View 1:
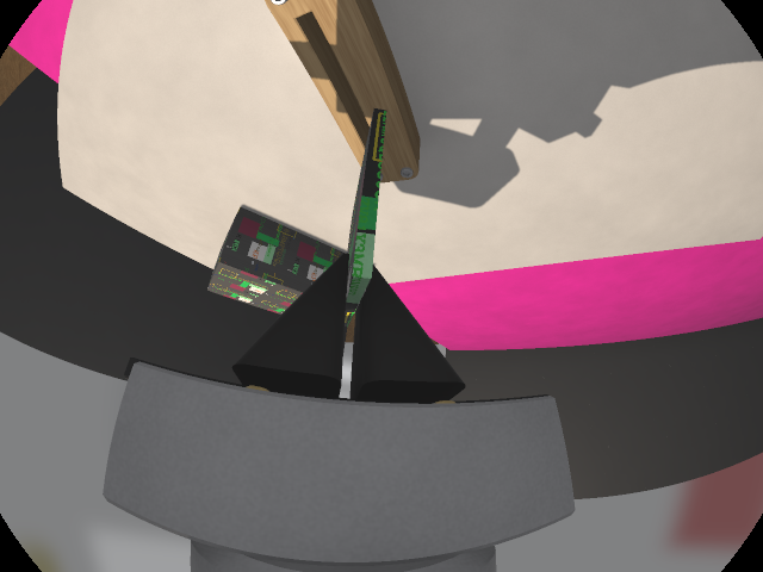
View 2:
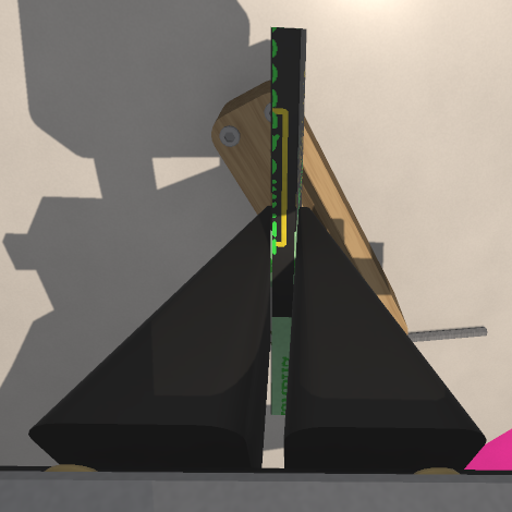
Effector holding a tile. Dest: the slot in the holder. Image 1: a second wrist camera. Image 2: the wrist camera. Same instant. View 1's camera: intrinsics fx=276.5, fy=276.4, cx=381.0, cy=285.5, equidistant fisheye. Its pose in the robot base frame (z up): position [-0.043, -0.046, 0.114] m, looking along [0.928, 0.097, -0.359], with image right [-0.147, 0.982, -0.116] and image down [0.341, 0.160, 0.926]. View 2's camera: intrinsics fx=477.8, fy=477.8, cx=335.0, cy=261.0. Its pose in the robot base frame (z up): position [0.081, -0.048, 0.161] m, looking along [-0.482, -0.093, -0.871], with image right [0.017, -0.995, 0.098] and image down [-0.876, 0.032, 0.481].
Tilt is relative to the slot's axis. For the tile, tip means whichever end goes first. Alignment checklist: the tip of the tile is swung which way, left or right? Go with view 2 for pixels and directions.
right

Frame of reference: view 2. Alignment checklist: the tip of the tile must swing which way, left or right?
left

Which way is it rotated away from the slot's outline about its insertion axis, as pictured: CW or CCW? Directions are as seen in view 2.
CW

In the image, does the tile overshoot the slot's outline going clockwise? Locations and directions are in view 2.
Yes.

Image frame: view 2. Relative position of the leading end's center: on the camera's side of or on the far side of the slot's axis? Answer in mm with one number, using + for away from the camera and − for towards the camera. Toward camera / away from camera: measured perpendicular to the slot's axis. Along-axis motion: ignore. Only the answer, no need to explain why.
-30

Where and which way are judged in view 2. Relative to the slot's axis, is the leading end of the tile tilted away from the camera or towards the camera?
away

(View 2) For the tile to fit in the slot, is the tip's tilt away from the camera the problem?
Yes
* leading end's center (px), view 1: (364, 174)
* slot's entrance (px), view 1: (346, 95)
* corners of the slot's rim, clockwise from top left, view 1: (295, 18), (311, 11), (383, 159), (371, 161)
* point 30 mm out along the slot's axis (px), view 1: (325, 146)
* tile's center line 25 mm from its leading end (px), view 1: (358, 227)
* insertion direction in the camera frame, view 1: [0.12, -0.93, 0.36]
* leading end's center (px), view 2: (295, 168)
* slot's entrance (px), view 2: (332, 241)
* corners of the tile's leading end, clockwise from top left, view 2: (289, 27), (306, 28), (299, 280), (285, 280)
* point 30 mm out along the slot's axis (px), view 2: (343, 291)
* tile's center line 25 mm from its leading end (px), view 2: (291, 198)
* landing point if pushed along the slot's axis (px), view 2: (294, 155)
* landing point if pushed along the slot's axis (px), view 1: (369, 154)

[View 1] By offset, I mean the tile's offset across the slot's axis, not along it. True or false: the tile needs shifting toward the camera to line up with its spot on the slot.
True

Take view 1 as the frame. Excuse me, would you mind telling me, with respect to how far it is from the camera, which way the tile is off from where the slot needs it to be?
Too far from the camera

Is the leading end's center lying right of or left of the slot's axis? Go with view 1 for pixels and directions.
right

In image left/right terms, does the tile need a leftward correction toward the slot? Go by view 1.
Yes
